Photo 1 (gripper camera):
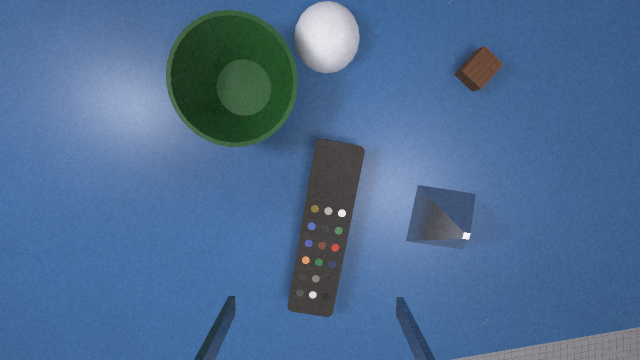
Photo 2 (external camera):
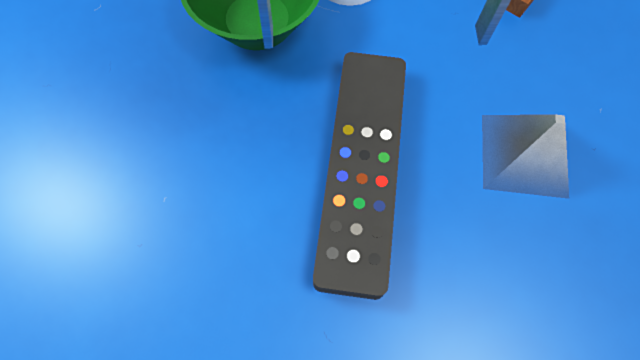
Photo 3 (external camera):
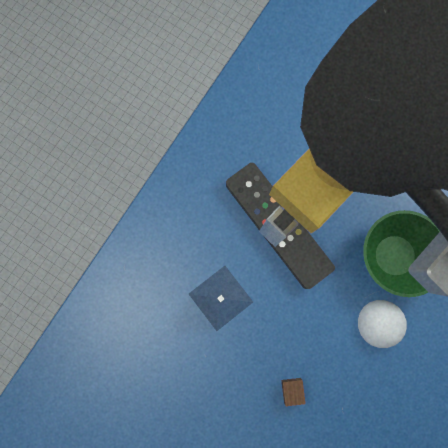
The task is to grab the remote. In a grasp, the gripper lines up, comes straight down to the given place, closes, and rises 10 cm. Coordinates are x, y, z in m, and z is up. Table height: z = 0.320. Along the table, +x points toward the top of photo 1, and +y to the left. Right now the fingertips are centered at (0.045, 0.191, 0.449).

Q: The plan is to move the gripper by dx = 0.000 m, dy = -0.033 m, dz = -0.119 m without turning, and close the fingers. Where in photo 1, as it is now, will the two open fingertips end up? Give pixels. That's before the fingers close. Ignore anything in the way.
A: (308, 227) and (397, 228)

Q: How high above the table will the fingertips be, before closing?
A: 0.010 m

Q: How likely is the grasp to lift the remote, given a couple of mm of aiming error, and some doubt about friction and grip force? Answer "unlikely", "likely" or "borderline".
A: unlikely
